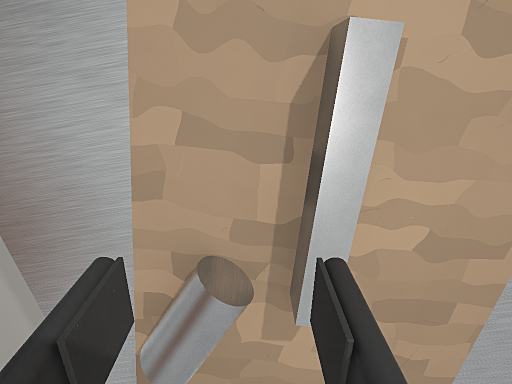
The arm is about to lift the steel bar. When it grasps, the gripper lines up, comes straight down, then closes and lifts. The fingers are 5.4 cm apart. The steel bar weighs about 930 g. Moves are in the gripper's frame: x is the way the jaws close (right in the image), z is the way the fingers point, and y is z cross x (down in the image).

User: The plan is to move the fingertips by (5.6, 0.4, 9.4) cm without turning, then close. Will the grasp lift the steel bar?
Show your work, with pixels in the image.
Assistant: Open fingertips: (284, 187) and (373, 188)
Their height above the table: 0.6 cm
Way in: clear.
The fingers overlap it by 2.3 cm from their tips.
Width at the pads: 2.4 cm
Once gripped, the pads press on it head-on.
Weight: about 930 g
Center of mass: (331, 193), 0.0 cm horizontally from the middle of where it's gripped
The pads can hold that.
Answer: Yes
